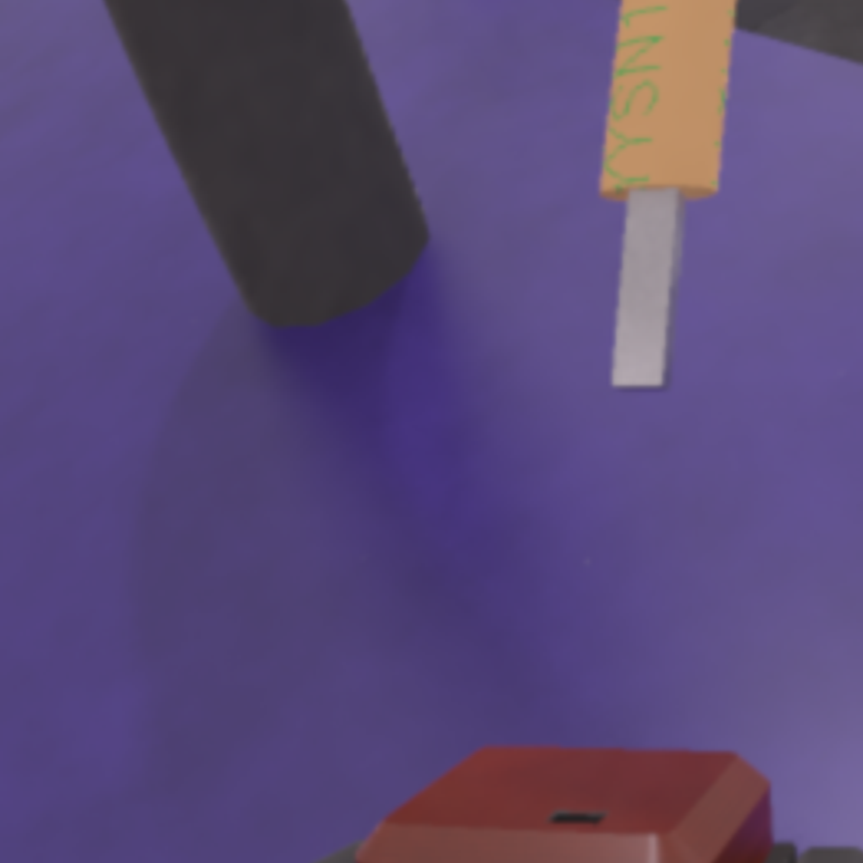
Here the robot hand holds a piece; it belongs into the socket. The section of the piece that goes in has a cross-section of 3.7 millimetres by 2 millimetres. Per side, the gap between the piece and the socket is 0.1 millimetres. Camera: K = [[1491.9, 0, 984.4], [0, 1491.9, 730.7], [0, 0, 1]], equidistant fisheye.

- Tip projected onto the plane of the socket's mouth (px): (664, 794)
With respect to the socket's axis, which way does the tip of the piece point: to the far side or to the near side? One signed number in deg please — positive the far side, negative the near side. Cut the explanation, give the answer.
-13
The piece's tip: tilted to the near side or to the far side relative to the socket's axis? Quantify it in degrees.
13° to the near side
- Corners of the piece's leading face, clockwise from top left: (612, 385), (661, 385), (670, 390), (621, 391)
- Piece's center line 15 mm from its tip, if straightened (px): (635, 177)
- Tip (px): (641, 388)
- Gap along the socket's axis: 30.1 mm
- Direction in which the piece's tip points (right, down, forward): [-0.05, 1.00, 0.03]
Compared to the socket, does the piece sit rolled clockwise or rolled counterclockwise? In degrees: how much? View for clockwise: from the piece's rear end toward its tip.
Hard to tell from this view: probably between 14° clockwise and 16° counterclockwise. I'd look again from closer, or from another side.
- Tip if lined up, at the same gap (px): (546, 396)
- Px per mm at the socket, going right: 13.7
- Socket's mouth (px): (576, 817)
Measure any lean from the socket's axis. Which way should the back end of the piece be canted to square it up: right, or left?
It should be canted left.
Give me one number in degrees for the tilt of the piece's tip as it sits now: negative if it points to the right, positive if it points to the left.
+7°
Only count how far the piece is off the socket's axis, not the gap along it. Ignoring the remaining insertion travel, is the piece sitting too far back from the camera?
Yes.
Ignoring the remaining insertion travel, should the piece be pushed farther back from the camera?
No.
